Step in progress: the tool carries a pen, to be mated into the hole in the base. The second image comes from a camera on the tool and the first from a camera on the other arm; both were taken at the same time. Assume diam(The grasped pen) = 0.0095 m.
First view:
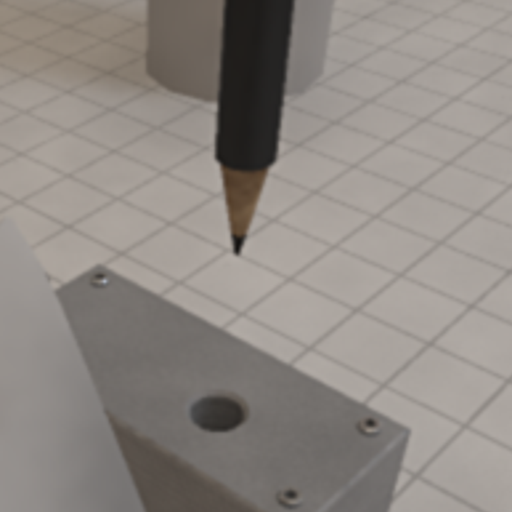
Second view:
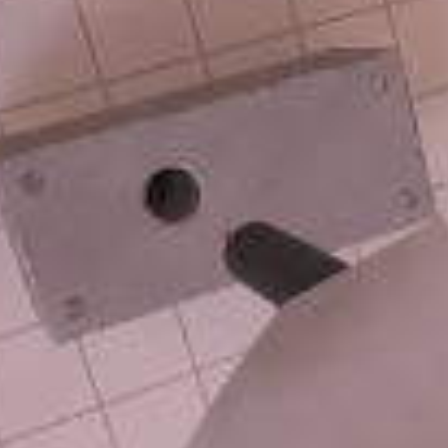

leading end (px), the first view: [237, 253]
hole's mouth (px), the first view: [217, 410]
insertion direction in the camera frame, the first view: [0.02, 0.70, 0.71]
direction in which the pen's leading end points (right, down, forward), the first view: [0.02, 0.70, 0.71]
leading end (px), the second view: [226, 235]
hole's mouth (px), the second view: [173, 195]
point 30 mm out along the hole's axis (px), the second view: [214, 218]
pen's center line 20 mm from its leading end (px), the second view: [262, 257]
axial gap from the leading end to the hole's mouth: 31.5 mm
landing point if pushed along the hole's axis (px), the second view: [181, 209]
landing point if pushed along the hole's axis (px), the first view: [224, 400]
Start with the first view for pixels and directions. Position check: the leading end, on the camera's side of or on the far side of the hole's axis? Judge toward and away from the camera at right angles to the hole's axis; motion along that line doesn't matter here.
far side
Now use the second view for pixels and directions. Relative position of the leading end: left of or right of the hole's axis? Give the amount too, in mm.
1.4 mm right
